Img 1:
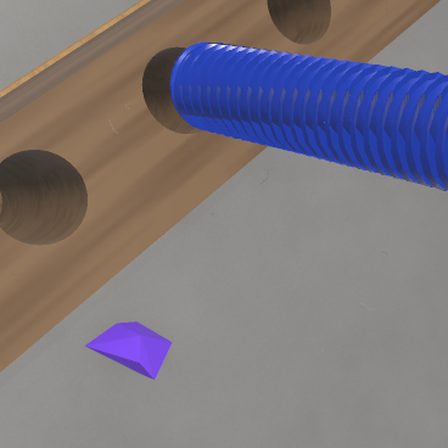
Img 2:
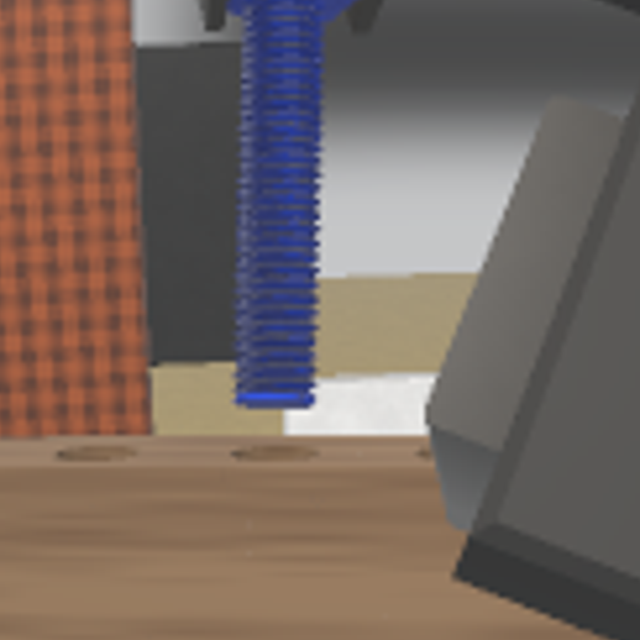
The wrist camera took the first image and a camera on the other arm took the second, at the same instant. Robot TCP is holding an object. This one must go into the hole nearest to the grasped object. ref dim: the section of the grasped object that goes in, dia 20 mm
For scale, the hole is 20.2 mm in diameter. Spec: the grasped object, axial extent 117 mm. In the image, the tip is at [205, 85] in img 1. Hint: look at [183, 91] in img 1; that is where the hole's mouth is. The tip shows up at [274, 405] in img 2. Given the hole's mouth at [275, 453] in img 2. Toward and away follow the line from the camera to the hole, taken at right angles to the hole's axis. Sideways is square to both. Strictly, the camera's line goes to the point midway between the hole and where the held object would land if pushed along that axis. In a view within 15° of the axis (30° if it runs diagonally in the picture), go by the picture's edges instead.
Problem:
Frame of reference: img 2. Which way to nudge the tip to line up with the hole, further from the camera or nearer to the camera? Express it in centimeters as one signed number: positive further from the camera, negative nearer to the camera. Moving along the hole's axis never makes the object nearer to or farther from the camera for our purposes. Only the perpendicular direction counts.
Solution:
-0.01
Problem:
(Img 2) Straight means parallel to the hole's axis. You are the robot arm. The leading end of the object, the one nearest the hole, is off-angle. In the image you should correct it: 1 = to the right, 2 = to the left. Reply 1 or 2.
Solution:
1
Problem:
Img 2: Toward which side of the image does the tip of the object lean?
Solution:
Left
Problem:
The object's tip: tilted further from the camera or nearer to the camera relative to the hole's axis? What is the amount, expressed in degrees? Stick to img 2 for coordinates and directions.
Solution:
15° nearer
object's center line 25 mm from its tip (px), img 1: [277, 99]
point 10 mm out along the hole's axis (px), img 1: [203, 86]
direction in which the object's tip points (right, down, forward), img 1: [-0.76, -0.28, 0.59]
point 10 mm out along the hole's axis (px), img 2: [274, 410]
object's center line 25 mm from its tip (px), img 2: [276, 297]
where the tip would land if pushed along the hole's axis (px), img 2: [275, 453]
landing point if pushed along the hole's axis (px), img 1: [183, 91]
